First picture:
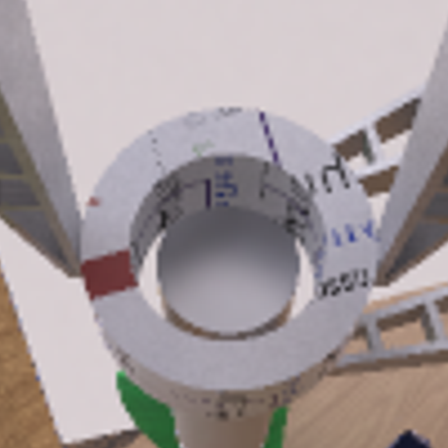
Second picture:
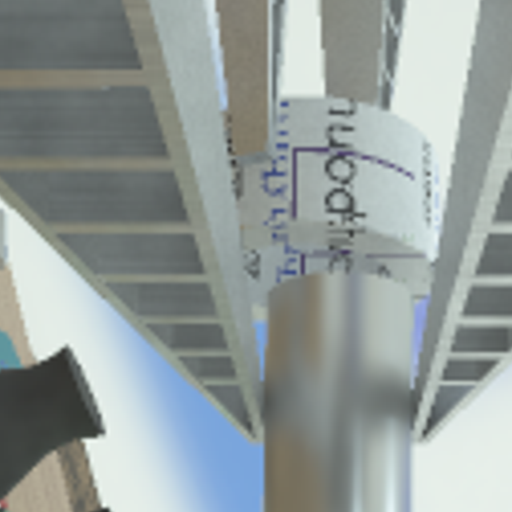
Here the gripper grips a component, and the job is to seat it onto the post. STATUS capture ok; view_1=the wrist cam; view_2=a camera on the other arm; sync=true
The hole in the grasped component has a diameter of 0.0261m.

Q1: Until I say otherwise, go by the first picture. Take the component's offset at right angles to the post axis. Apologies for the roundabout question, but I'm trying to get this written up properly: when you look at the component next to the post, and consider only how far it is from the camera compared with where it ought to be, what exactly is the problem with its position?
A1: It's too close to the camera

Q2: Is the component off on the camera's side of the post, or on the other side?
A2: the camera's side
